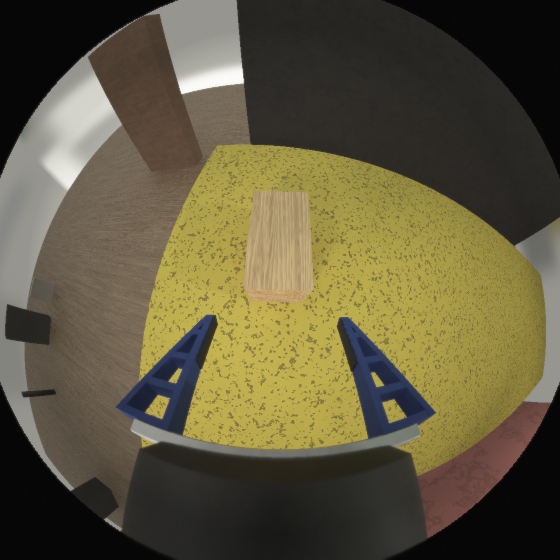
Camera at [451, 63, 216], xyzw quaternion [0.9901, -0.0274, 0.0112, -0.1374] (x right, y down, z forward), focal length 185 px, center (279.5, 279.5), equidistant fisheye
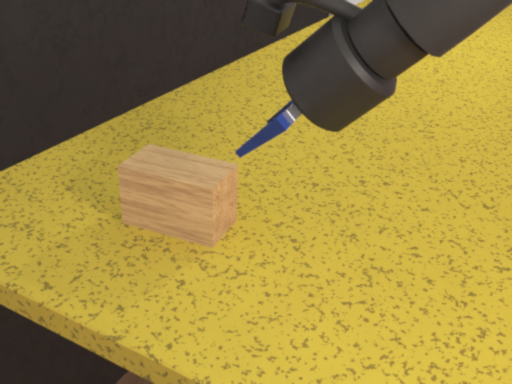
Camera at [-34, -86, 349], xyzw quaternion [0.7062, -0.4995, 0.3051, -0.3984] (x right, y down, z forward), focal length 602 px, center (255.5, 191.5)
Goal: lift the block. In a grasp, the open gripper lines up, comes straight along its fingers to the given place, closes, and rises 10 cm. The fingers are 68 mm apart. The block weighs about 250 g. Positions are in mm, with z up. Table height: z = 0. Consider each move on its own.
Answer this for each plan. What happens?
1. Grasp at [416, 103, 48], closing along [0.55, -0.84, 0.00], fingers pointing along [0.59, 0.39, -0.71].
The fingers miss it, and close on air.
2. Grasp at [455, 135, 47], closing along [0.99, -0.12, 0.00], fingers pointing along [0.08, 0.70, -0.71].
It's held firmly, and lifts cleanly.
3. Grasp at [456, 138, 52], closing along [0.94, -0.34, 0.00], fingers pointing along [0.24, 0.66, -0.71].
A finger hits the block on the way in.
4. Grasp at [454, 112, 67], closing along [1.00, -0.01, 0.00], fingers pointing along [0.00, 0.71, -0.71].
It's held firmly, and lifts cleanly.
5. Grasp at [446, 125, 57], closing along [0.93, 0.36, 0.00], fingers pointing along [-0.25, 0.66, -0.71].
A finger hits the block on the way in.
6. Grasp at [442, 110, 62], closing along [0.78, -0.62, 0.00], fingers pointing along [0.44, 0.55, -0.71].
It slips out as the fingers close.
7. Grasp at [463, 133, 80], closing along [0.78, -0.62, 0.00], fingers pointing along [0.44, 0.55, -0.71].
The fingers miss it, and close on air.
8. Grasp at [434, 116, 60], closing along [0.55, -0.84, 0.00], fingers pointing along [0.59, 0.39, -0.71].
It slips out as the fingers close.
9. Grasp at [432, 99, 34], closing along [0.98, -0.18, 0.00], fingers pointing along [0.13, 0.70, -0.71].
It slips out as the fingers close.
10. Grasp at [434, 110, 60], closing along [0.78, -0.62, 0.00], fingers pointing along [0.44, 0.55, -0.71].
It slips out as the fingers close.
